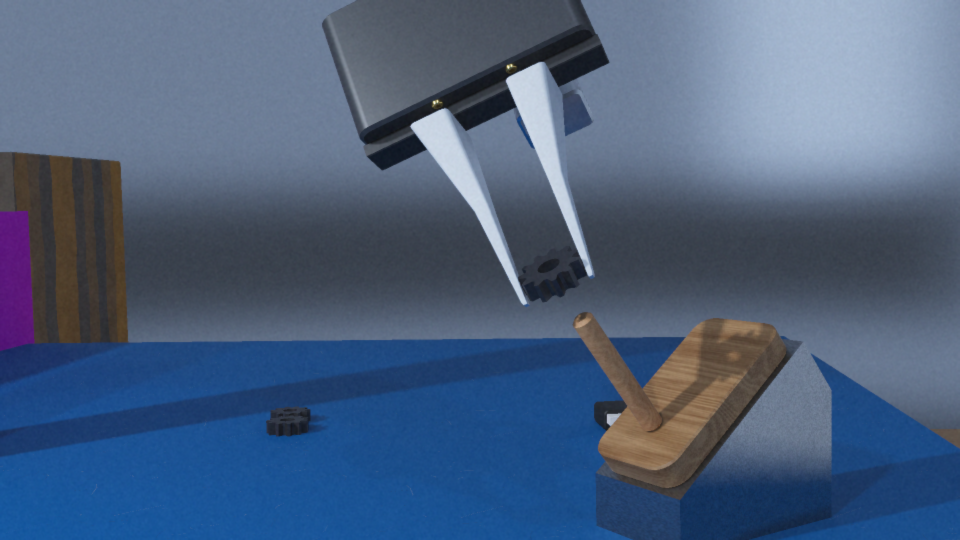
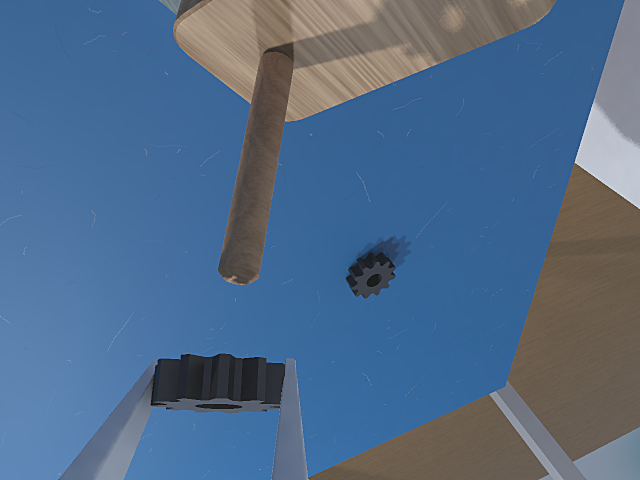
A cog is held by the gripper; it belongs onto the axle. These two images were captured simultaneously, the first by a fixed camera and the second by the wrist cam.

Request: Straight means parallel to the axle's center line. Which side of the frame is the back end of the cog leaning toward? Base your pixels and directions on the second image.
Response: Right
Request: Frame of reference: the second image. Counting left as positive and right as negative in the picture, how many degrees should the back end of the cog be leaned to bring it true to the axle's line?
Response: 6°
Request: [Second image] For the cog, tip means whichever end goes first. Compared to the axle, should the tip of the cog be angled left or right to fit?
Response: Right.
